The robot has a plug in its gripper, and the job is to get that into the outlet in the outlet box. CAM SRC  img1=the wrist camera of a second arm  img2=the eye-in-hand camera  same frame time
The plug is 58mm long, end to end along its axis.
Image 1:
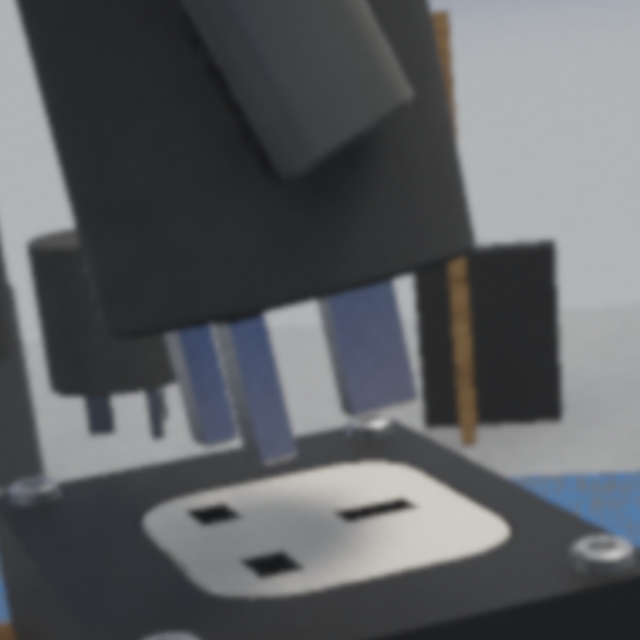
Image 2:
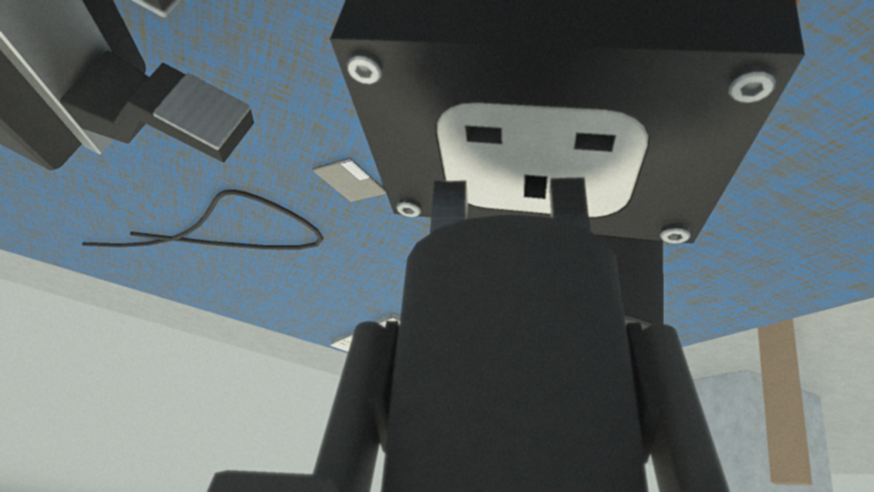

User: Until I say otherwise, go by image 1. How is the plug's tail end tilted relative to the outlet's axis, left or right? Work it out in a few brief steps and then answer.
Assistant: Leading end at (320, 428)
20 mm back along its center line: (279, 250)
If it were straight, that would be at (302, 248)
The difference has a component of 22.7 px left
At about 9.2 px/mm, that's 22.7 / 9.2 = 2.5 mm
Its tail end leans asin(2.5 / 20) = 7° that way, so its leading end points right
Answer: Left
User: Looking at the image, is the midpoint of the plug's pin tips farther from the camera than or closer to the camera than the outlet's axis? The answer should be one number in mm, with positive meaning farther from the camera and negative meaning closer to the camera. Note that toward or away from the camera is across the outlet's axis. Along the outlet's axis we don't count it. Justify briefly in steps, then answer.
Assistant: Image 1: leading end at (320, 428), outlet at (317, 522)
Image 2: leading end at (508, 213), outlet at (536, 167)
Let g be the gap along the axis, d the offset away from image 1's camera, and s the offset to the right in image 1
s ≈ 1.5 mm
In image 1 it looks 10.5 mm out along the axis: 0.95 g + 0.31 d = 10.5
In image 2 it looks -4.4 mm across the axis (right is positive): 0.96 d - 0.28 s = -4.4
Solving: g = 12.4 mm, d = -4.1 mm
Answer: -4.1
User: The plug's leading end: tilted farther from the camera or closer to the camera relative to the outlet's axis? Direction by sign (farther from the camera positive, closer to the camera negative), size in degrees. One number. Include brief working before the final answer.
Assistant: If it were straight, the plug would be seen about 75° from end-on
It's seen about 81° from end-on
Its tail end leans 81 - 75 = 6° farther from the camera, so its leading end points closer to the camera
Answer: -6
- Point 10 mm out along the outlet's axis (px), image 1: (308, 440)
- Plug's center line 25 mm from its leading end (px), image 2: (509, 323)
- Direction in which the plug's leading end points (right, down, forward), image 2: [0.07, -0.83, 0.55]
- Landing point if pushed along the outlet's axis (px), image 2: (515, 165)
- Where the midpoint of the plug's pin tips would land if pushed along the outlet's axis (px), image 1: (331, 531)
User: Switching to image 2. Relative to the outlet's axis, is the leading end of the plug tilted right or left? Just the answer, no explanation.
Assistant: Left
